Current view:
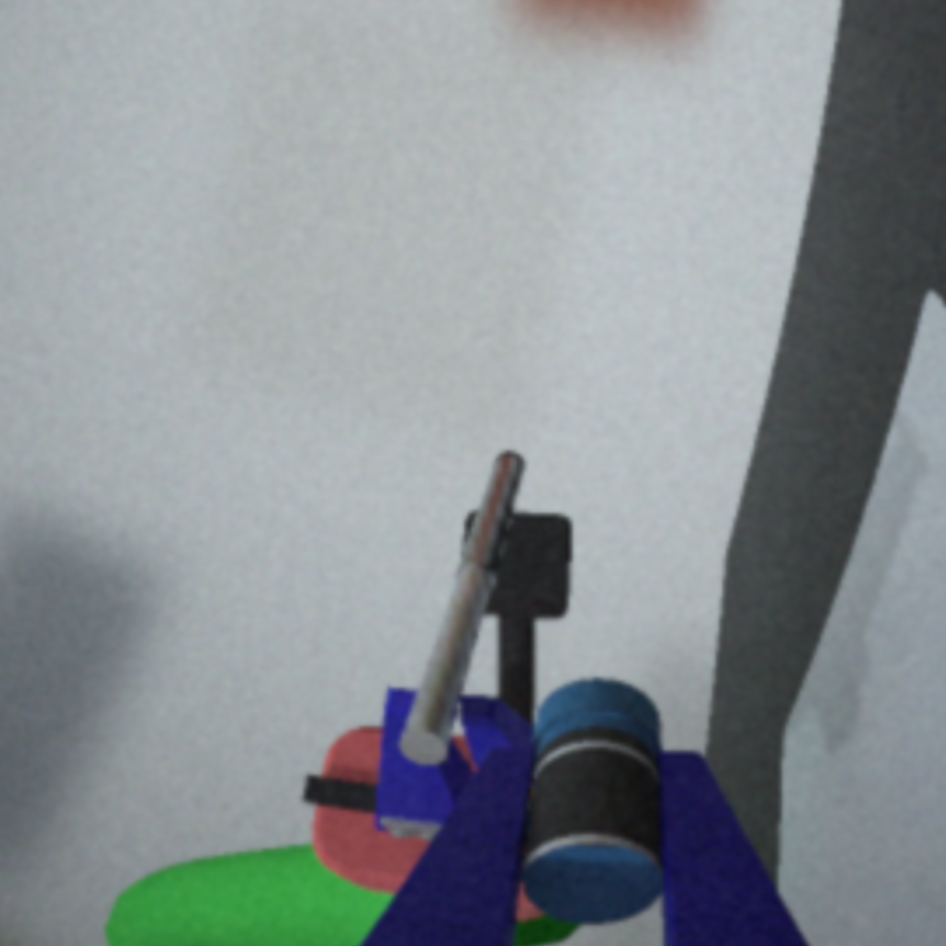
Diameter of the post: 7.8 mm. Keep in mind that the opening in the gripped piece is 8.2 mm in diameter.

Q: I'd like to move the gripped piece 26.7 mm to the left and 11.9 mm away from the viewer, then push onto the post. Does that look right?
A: Yes. It's already straight, so go ahead.
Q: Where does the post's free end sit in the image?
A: (423, 748)
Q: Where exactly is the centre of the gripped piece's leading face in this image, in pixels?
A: (597, 724)
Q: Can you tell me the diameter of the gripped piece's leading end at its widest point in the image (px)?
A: 125 px
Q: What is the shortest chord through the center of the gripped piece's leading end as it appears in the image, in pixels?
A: 90 px
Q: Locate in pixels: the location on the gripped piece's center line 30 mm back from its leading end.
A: (593, 860)
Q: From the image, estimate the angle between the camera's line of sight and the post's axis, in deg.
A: 43°
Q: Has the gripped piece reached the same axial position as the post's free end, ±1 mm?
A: yes
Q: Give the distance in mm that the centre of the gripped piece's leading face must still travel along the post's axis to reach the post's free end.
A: 0.2 mm
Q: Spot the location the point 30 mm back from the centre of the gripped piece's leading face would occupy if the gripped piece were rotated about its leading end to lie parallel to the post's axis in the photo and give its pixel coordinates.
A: (593, 860)
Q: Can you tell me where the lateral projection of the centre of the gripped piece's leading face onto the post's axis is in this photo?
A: (423, 748)
